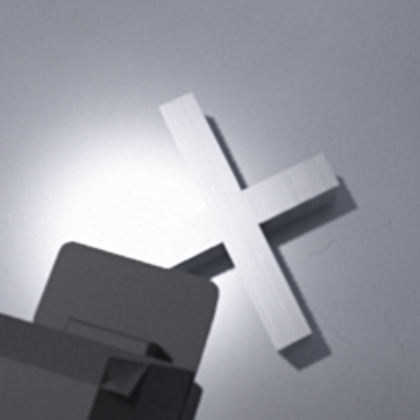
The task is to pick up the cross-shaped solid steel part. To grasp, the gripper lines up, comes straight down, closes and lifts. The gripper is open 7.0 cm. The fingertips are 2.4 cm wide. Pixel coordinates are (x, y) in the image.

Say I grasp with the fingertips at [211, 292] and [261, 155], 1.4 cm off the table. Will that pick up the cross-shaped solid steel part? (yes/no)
yes
